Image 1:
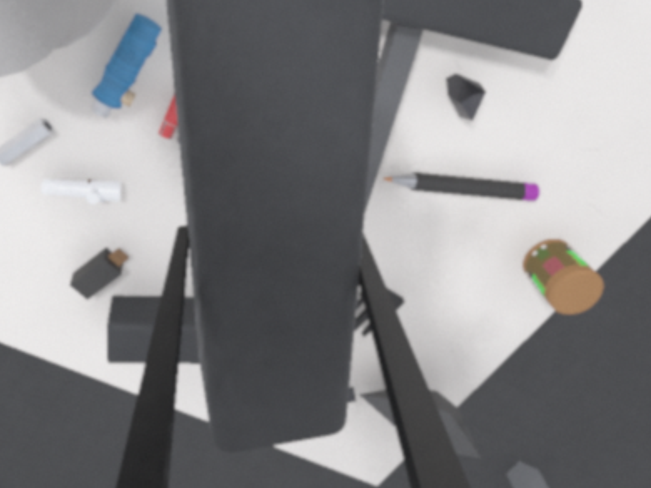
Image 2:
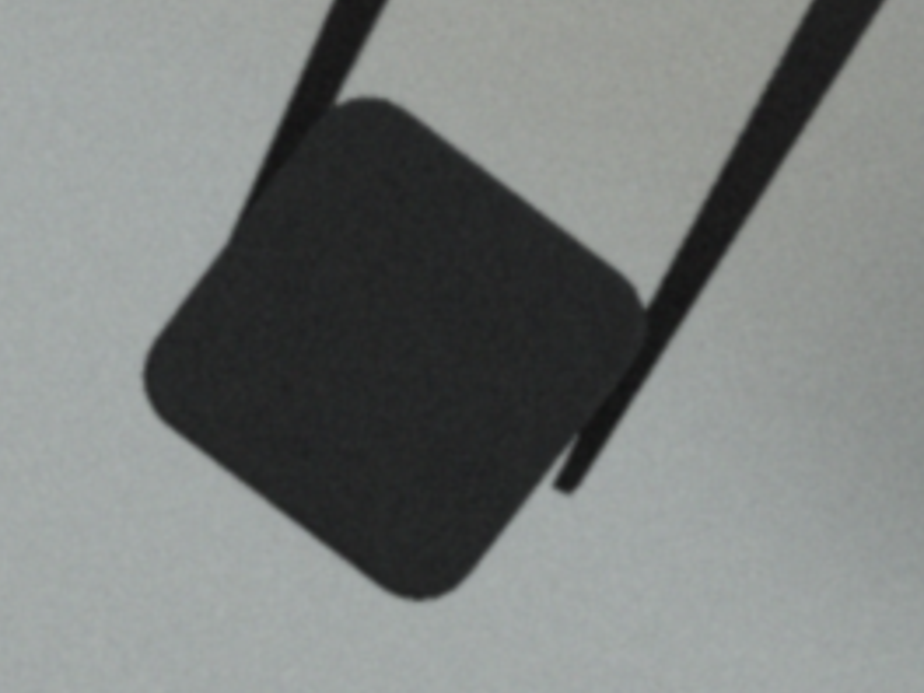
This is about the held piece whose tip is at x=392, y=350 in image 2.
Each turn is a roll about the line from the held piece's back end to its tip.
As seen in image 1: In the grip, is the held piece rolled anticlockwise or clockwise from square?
Anticlockwise
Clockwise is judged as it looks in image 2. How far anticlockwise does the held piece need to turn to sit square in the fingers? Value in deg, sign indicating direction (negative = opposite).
9
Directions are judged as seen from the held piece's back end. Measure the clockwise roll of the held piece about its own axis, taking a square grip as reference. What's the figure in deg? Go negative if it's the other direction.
-9
